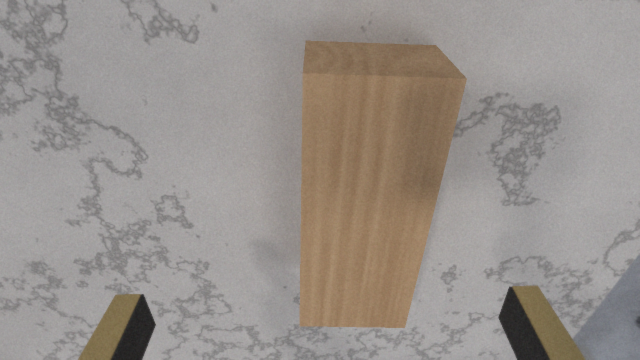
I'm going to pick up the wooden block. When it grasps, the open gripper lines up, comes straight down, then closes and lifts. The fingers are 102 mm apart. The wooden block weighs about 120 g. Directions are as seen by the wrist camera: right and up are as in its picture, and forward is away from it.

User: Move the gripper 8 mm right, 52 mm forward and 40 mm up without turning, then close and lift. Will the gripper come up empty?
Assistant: No.

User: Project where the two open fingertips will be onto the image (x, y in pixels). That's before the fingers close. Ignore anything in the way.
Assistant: [222, 173] and [465, 167]
